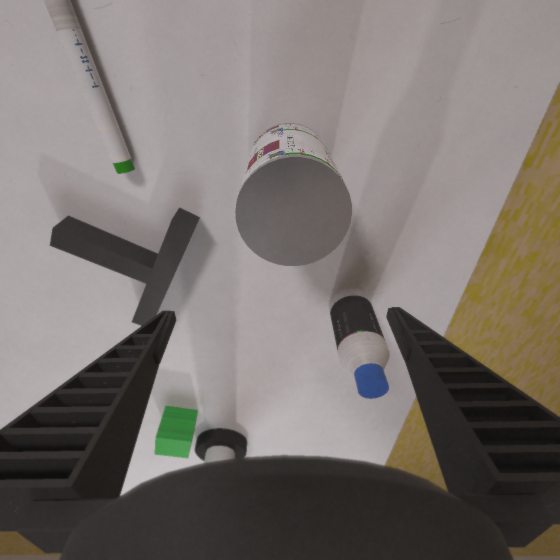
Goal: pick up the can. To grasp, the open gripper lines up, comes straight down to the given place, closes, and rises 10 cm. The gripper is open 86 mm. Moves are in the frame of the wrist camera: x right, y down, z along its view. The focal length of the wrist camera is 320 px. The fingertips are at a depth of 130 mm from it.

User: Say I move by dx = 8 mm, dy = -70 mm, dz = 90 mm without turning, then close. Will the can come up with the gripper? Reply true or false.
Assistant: true

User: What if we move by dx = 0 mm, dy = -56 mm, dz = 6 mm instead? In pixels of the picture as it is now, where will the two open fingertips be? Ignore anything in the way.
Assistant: (180, 182) and (382, 179)

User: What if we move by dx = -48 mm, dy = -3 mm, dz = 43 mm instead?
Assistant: (112, 301) and (271, 299)

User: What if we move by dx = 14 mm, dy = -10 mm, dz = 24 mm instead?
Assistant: (221, 289) and (399, 286)

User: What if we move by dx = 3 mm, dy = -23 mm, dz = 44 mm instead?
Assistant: (207, 264) and (365, 261)
